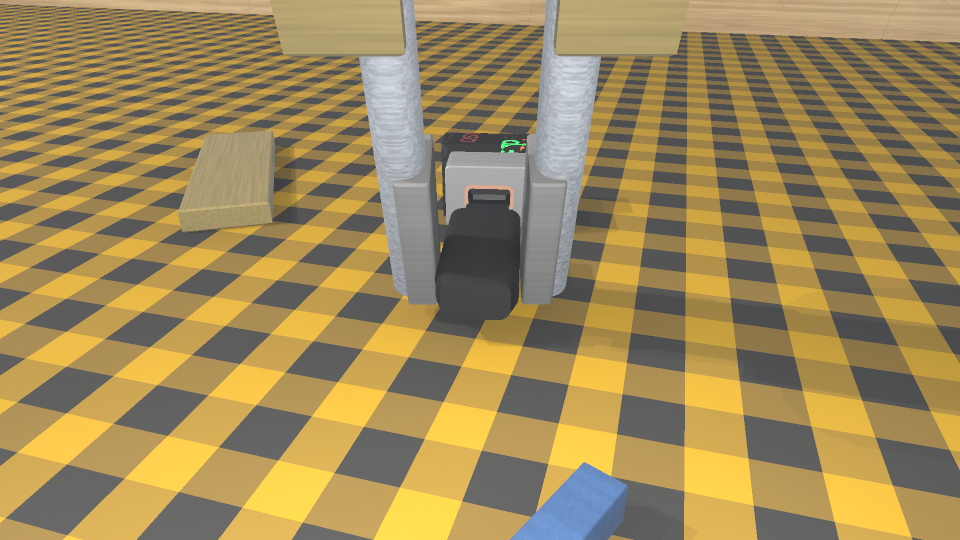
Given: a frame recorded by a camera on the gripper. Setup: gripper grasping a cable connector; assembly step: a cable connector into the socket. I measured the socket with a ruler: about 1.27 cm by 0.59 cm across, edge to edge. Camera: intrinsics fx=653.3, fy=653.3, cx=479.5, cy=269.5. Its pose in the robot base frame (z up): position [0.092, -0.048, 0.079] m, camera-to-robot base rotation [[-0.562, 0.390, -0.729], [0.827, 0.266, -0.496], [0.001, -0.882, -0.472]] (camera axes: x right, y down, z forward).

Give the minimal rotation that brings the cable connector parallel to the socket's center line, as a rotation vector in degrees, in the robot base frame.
[0, 0, 0]

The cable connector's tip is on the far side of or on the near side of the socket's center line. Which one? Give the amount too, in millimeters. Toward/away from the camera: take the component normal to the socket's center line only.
0.1 mm to the far side

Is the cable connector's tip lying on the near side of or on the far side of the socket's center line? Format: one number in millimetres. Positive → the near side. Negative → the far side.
-0.1

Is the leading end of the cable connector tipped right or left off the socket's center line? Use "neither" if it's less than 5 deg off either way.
neither

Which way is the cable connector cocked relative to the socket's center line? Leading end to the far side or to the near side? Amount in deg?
0.1 deg to the near side

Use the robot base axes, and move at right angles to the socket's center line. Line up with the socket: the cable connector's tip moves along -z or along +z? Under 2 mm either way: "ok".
ok

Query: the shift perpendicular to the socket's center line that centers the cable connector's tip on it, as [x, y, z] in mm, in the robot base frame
[0.0, 0.0, 0.1]
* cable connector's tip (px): x=487, y=212
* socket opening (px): x=489, y=198
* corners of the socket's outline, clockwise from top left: x=468, y=188, x=510, y=189, x=509, y=207, x=468, y=206
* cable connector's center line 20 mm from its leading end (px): x=483, y=242
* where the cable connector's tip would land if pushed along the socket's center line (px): x=489, y=198
